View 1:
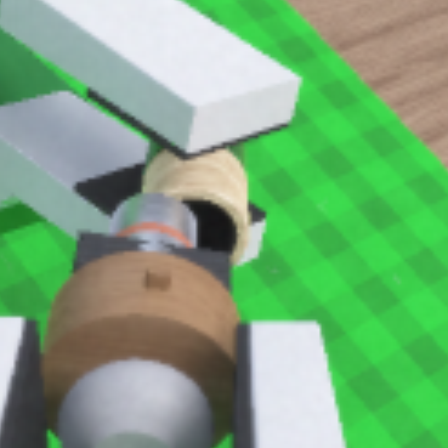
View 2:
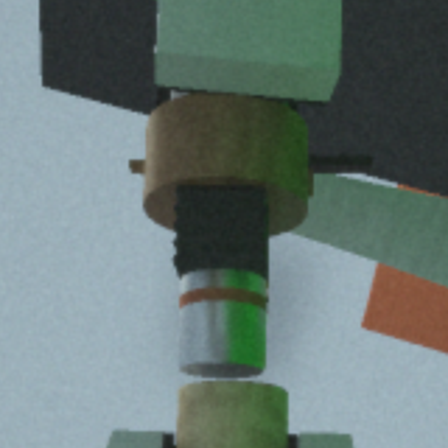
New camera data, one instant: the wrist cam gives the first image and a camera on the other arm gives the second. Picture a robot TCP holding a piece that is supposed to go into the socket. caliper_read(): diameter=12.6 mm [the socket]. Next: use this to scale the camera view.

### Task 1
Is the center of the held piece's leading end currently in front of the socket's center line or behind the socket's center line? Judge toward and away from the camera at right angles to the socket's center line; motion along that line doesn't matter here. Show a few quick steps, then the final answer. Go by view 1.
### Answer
View 1: tip at (153, 228), socket at (193, 236)
View 2: tip at (221, 370), socket at (233, 390)
Let g be the gap along the axis, d the offset away from view 1's camera, and s the offset to the right in view 1
s ≈ -5.7 mm
In view 1 it looks -0.9 mm out along the axis: 0.55 g + 0.84 d + 0.03 s = -0.9
In view 2 it looks 2.6 mm out along the axis: 0.98 g - 0.01 d - 0.18 s = 2.6
Solving: g = 1.6 mm, d = -1.9 mm
Final answer: in front
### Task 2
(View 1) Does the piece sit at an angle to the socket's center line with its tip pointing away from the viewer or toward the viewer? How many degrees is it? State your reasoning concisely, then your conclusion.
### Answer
If it were straight, the piece would be seen about 33° from end-on
It's seen about 33° from end-on
Its tail end leans 33 - 33 = 0°
Final answer: 0°
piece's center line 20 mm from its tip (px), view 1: (146, 314)
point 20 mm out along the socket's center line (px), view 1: (191, 321)
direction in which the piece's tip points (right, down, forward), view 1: [-0.01, -0.55, 0.83]
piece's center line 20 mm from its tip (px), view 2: (225, 233)
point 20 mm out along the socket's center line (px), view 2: (236, 258)
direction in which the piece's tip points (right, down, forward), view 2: [-0.01, 0.98, -0.18]
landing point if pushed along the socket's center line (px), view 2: (221, 382)
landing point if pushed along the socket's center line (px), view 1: (154, 221)
